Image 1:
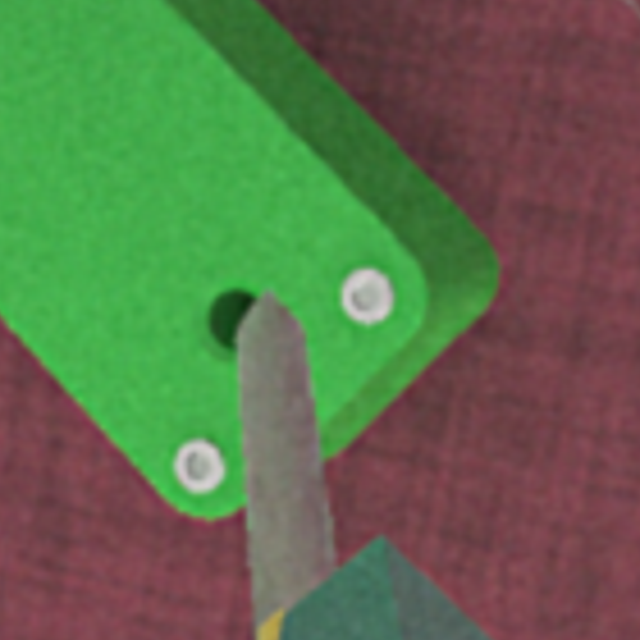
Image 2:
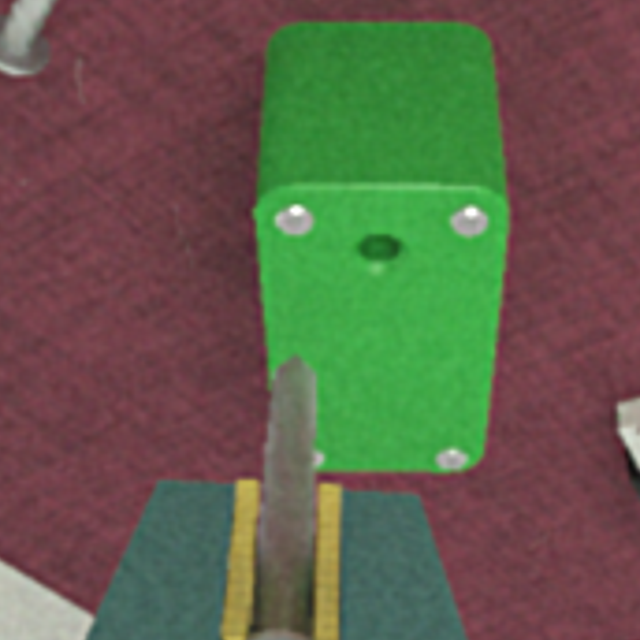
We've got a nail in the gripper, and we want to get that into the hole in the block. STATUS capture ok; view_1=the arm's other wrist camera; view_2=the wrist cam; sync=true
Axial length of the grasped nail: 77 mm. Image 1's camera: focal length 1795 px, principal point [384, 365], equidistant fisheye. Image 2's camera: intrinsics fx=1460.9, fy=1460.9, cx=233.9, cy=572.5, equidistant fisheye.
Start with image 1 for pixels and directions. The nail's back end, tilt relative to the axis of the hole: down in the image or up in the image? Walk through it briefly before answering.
Leading end at [266, 293]
30 mm back along its center line: [285, 488]
If it were straight, that would be at [124, 326]
The difference has a component of 197.0 px down in the image
At about 15.05 px/mm, that's 197.0 / 15.05 = 13.1 mm
Its back end leans asin(13.1 / 30) = 26° that way, so its leading end points up in the image
Answer: Down
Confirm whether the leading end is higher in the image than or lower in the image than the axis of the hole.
Higher
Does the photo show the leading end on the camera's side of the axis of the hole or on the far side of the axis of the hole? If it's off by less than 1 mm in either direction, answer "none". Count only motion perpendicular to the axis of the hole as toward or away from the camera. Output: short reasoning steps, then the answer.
Image 1: leading end at [266, 293], hole at [232, 320]
Image 2: leading end at [295, 357], hole at [379, 253]
Let g be the gap along the axis, d the offset away from image 1's camera, and s the offset downward in image 1
s ≈ -1.6 mm
In image 1 it looks -3.2 mm out along the axis: 0.34 g + 0.94 d + 0.01 s = -3.2
In image 2 it looks 13.2 mm out along the axis: 0.72 g + 0.36 d - 0.59 s = 13.2
Solving: g = 22.8 mm, d = -11.7 mm
Answer: Camera's side
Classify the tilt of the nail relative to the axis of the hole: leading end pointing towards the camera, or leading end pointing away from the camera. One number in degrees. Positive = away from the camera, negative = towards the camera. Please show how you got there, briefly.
Leading end at [266, 293]
30 mm back along its center line: [285, 488]
If it were straight, that would be at [124, 326]
The difference has a component of 95.6 px towards the camera
At about 14.0 px/mm, that's 95.6 / 14.0 = 6.8 mm
Its back end leans asin(6.8 / 30) = 13° that way, so its leading end points away from the camera
Answer: 13
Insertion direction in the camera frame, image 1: [0.25, -0.11, 0.96]
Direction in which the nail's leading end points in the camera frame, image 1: [-0.10, -0.47, 0.88]
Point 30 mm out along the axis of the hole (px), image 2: [380, 424]
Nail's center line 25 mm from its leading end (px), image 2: [291, 436]
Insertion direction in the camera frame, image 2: [0.06, -0.86, 0.51]
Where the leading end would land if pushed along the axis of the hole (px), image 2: [300, 231]
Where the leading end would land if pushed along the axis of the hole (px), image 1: [342, 276]
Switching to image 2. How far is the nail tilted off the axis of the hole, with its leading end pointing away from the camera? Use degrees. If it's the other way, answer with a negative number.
29
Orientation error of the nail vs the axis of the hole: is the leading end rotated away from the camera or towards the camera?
Away
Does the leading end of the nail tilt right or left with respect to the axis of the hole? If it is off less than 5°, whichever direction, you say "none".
none
